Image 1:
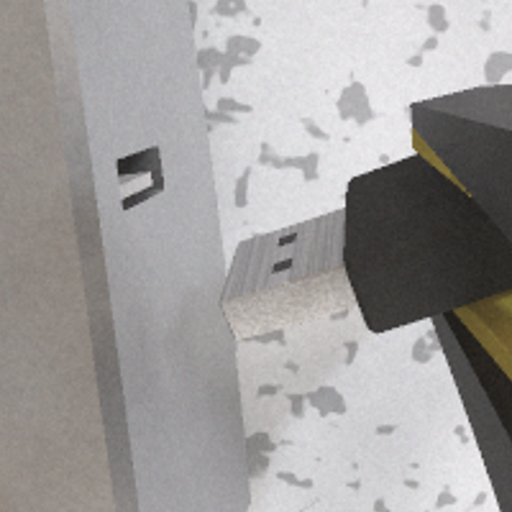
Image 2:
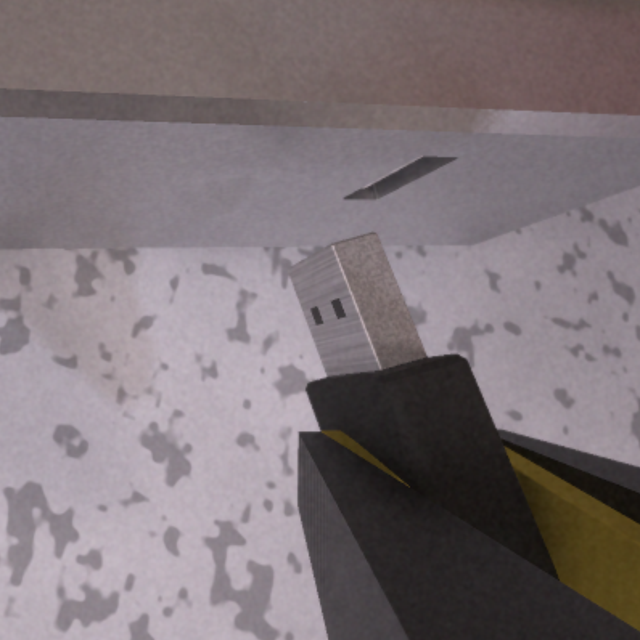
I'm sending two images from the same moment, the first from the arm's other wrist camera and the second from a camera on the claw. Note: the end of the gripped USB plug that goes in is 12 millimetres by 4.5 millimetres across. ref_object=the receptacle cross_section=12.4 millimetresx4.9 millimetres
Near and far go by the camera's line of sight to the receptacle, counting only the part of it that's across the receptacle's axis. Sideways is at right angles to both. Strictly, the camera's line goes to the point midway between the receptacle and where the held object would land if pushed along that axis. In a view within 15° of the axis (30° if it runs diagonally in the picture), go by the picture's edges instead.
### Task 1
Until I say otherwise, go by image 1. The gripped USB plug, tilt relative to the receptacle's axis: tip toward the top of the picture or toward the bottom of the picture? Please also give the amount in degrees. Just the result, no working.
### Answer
11 deg down

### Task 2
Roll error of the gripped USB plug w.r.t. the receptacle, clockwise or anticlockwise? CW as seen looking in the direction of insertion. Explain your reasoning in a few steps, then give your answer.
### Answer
Across its tip, its midline runs from (227, 269) to (244, 308)
Matched to the receptacle, that would run from (228, 267) to (243, 311)
So it's rolled about 14° anticlockwise
So: anticlockwise

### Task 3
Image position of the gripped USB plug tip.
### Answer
(236, 289)

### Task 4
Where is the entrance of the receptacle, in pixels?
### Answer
(142, 176)

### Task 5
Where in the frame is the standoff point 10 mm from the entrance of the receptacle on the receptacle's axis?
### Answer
(241, 164)

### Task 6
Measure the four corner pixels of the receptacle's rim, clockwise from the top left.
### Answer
(115, 160), (158, 144), (164, 189), (123, 212)

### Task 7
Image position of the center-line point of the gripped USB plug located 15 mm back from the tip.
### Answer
(389, 241)

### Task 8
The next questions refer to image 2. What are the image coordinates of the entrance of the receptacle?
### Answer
(396, 179)

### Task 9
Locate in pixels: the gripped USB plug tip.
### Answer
(327, 251)

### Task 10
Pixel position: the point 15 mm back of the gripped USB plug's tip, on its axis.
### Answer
(386, 401)

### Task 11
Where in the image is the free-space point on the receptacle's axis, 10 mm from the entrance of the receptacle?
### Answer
(417, 268)

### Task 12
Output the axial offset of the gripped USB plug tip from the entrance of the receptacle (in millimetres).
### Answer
8.5

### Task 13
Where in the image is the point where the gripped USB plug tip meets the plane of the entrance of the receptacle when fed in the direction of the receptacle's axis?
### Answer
(311, 171)

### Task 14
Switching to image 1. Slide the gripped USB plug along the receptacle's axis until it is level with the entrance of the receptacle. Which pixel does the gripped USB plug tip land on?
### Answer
(151, 294)
